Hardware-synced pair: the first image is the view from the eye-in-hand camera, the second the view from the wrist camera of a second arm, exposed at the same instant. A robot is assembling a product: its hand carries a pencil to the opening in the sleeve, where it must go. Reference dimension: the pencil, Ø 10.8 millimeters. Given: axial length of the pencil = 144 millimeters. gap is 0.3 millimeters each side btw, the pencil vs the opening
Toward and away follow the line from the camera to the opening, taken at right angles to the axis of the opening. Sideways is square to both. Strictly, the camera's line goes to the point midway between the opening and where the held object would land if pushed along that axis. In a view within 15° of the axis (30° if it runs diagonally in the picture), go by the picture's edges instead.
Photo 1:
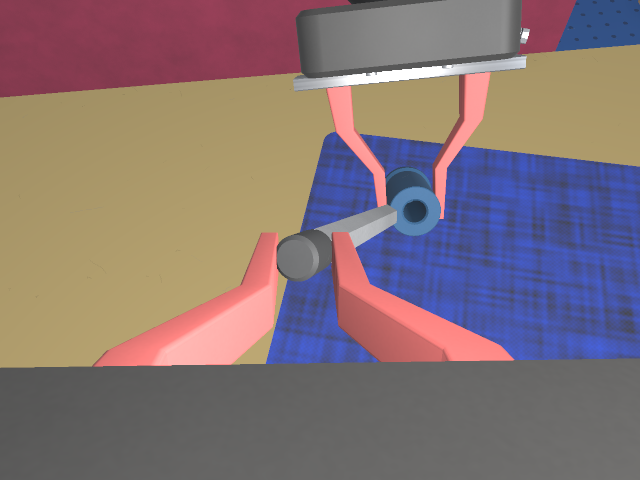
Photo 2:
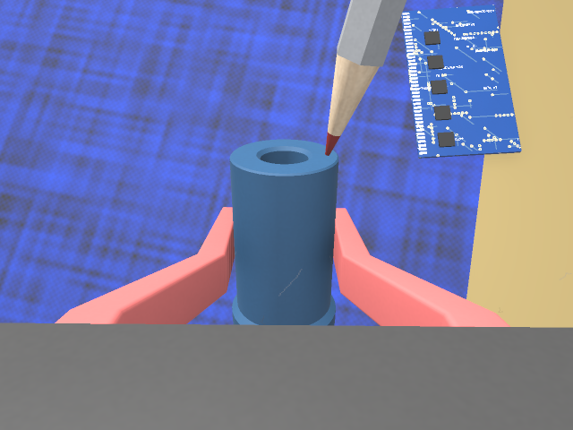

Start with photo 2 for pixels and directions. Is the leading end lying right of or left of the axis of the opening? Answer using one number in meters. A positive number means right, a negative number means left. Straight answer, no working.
+0.010
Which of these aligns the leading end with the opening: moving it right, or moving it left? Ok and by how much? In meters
0.010 m left
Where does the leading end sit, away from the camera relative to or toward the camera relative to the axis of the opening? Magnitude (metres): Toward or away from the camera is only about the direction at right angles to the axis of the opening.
0.000 m
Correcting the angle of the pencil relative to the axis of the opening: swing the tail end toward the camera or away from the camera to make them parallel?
Away
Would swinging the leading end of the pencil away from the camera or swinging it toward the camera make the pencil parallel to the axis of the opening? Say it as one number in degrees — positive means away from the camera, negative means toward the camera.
-11
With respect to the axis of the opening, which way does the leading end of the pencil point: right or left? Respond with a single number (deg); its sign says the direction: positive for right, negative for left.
-13
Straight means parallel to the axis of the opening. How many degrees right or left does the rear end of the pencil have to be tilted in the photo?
13° left.
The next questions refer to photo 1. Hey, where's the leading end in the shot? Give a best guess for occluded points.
x=394, y=212
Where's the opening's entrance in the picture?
x=414, y=211
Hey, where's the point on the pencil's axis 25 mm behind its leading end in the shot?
x=385, y=216
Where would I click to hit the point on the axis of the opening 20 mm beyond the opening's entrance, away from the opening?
x=420, y=223
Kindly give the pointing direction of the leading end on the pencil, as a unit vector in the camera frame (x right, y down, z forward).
[0.30, -0.12, 0.95]
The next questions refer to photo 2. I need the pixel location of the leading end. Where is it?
x=327, y=154
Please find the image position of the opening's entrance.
x=284, y=154
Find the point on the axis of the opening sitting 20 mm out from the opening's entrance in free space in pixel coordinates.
x=284, y=65
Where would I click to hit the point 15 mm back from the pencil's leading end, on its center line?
x=346, y=94
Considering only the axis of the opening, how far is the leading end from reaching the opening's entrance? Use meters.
0.000 m
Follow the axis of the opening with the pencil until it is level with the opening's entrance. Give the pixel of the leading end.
x=327, y=155
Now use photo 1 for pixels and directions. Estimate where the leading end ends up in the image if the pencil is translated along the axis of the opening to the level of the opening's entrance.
x=394, y=212
